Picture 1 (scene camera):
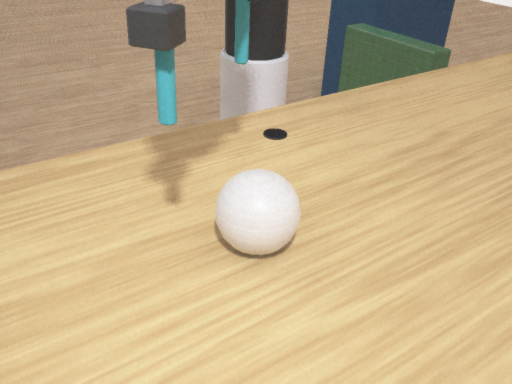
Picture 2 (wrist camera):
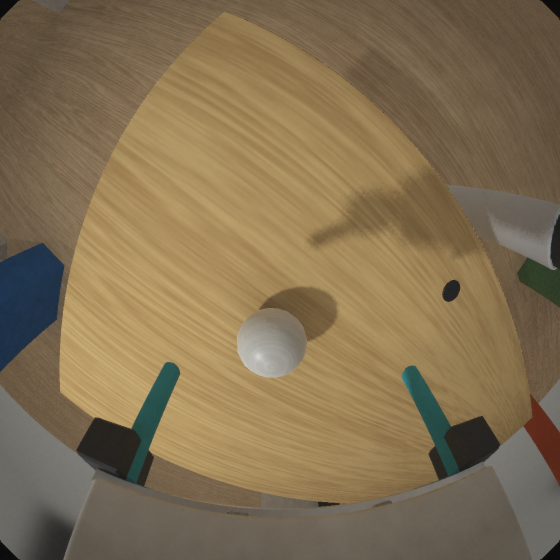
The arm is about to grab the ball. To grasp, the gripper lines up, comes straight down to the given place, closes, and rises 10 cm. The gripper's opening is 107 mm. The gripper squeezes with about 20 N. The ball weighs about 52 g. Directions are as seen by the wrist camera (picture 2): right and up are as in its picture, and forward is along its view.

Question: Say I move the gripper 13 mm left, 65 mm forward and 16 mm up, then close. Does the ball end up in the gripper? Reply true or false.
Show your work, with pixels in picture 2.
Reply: Open fingertips: (197, 315) and (345, 320)
Their height above the table: 35 mm
Way in: clear.
The fingers overlap it by 9 mm from their tips.
They only catch its edge, so the first finger pushes it aside.
Answer: false

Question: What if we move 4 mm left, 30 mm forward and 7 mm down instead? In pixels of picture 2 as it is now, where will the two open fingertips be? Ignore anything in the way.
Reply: (194, 361) and (372, 365)

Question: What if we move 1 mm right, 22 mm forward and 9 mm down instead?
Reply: (199, 370) and (385, 372)

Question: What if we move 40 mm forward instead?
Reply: (205, 346) and (373, 350)

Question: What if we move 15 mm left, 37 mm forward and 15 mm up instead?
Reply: (180, 322) and (354, 328)
